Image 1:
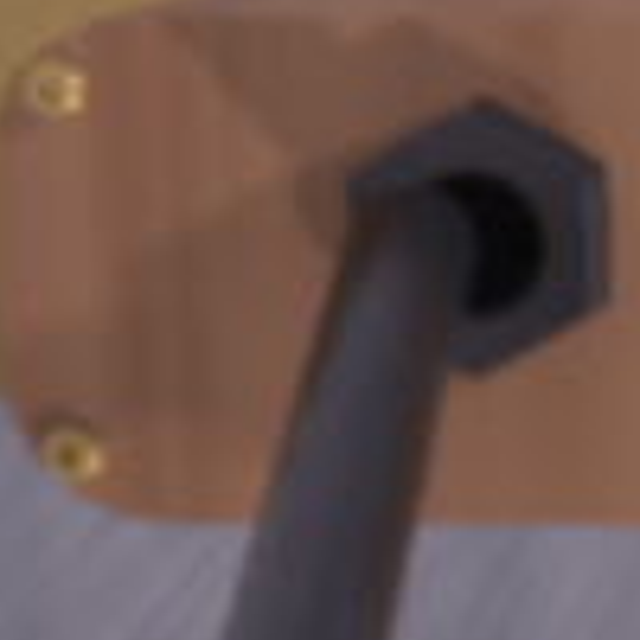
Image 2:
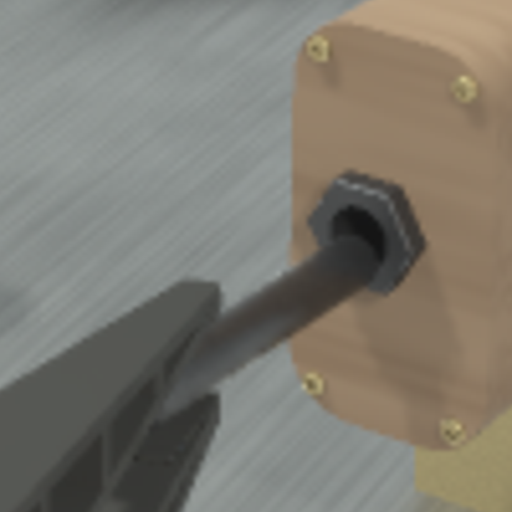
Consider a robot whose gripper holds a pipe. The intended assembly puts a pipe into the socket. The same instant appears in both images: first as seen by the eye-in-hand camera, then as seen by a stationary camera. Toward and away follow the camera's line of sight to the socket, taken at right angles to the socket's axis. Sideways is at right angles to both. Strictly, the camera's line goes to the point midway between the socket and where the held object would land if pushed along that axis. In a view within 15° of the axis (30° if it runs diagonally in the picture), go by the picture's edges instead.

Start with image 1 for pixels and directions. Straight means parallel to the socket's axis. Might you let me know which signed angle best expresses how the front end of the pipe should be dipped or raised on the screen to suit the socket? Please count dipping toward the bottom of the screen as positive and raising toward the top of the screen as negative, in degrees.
+16°

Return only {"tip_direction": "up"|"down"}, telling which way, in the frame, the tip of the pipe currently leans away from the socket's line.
{"tip_direction": "up"}

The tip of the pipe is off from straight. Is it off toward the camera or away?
away

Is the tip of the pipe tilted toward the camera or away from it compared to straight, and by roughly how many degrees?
Away from the camera, 4°

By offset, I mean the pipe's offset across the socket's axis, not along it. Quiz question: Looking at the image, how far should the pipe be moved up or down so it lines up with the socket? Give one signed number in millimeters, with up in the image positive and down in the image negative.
-2 mm

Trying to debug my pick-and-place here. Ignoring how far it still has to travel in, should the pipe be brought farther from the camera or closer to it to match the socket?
Closer

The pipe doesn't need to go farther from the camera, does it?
No, it doesn't.

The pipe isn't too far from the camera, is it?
Yes, it is.
